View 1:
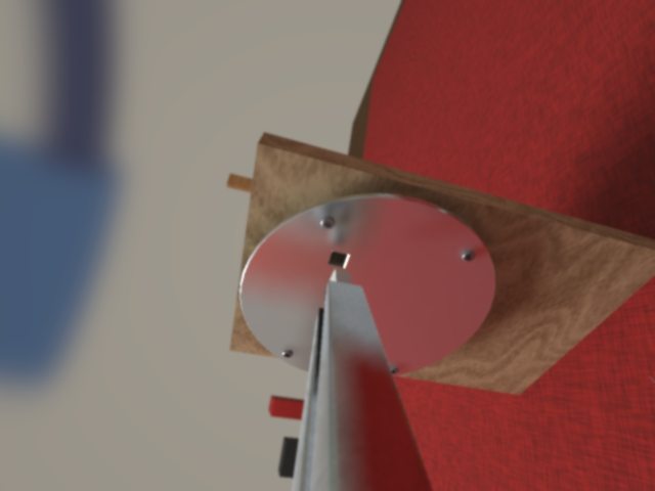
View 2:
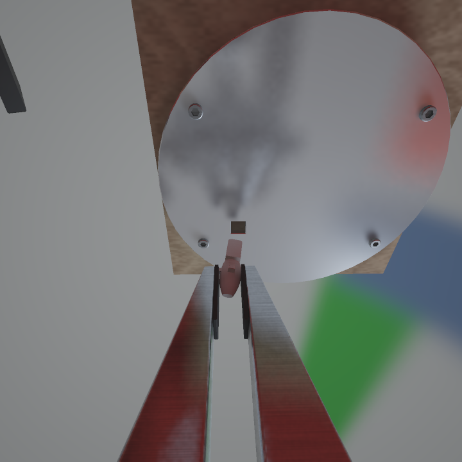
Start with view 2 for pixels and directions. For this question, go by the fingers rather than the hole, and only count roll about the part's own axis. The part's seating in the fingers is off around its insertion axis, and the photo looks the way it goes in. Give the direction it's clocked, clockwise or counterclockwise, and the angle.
clockwise, 7°
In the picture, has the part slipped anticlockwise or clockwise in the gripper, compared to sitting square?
clockwise
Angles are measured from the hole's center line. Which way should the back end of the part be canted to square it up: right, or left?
It should be canted right.
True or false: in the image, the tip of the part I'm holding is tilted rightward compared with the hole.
True
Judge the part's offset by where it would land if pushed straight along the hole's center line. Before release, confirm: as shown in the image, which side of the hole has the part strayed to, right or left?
Left
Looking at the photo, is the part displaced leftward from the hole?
Yes
